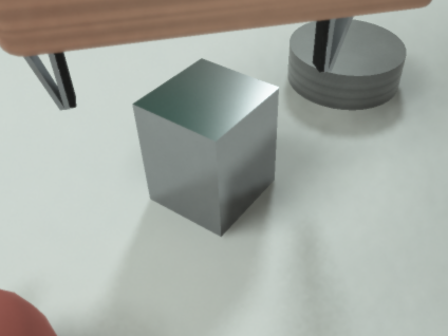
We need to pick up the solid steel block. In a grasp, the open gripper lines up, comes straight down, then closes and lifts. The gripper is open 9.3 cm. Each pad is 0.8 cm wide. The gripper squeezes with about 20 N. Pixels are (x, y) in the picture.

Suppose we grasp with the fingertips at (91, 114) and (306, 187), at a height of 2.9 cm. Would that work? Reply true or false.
true
